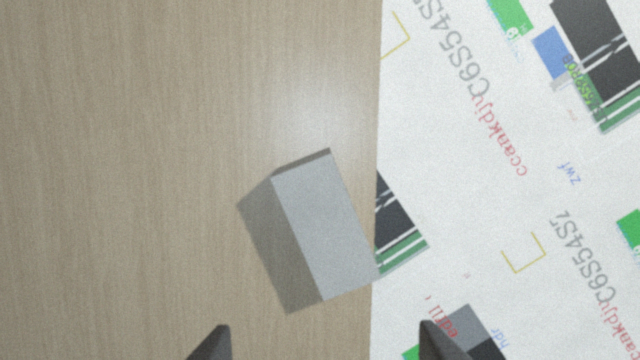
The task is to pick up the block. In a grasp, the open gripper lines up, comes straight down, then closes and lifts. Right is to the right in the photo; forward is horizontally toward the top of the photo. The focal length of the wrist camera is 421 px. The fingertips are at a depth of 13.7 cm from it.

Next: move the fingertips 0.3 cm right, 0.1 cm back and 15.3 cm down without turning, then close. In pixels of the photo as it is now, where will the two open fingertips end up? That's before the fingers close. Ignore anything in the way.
[281, 218] and [371, 216]

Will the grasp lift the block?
Yes.

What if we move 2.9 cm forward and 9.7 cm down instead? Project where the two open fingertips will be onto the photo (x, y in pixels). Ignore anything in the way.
[266, 191] and [379, 189]

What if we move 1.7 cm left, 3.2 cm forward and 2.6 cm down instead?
[196, 225] and [360, 221]

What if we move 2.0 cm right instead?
[292, 344] and [479, 340]

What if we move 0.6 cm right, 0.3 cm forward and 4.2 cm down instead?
[265, 281] and [409, 278]

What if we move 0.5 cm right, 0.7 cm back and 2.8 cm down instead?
[260, 319] and [415, 316]

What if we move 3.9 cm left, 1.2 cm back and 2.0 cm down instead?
[139, 343] and [301, 339]
